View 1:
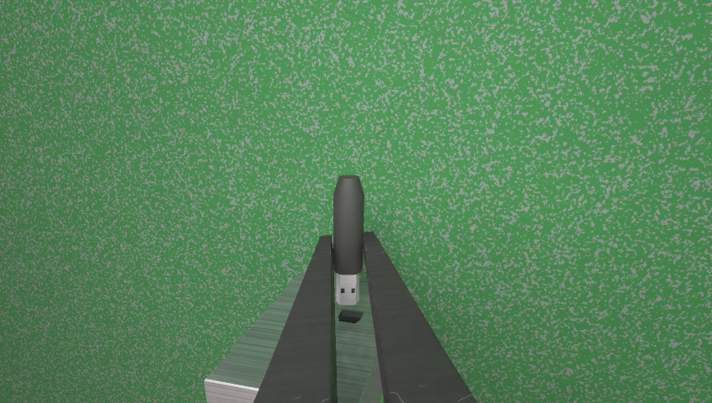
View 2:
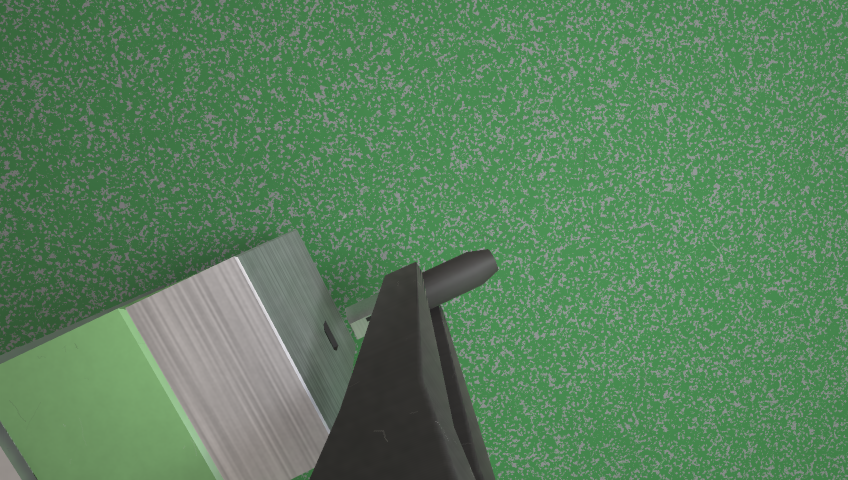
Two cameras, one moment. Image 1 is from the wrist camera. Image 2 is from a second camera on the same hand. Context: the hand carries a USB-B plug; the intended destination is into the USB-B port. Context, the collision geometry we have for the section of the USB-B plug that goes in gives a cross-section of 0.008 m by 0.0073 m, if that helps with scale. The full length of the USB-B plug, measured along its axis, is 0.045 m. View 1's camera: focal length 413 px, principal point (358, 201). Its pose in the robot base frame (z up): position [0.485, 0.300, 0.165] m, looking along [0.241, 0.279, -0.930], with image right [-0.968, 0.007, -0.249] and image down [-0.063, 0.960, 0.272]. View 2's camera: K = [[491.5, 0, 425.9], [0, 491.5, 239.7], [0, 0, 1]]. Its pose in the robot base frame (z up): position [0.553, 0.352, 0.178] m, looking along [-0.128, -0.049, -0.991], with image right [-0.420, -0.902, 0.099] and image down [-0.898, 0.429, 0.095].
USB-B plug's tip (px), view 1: (347, 300)
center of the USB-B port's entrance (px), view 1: (350, 316)
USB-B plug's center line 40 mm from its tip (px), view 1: (348, 191)
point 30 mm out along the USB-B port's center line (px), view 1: (348, 239)
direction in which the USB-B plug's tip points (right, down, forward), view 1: [-0.02, 0.97, 0.26]
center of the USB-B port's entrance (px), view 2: (330, 336)
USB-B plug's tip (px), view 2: (351, 325)
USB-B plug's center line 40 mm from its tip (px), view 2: (477, 266)
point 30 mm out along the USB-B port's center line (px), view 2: (424, 290)
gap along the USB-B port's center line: 7.1 mm
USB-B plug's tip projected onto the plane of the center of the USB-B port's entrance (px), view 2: (329, 336)
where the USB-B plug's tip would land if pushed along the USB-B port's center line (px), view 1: (347, 318)

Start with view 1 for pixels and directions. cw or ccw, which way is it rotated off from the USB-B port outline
ccw

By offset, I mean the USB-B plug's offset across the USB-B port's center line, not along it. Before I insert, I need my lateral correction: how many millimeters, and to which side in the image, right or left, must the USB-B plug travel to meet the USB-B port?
0.8 mm, right

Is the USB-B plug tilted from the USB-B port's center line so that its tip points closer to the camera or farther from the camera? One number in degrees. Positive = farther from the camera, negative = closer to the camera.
-1.2

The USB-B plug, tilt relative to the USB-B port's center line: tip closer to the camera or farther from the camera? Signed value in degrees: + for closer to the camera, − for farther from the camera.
1.2

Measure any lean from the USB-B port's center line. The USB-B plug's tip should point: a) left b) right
b

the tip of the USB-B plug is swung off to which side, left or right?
left

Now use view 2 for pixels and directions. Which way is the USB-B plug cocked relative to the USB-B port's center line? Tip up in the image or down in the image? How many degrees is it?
up, 1.0 degrees
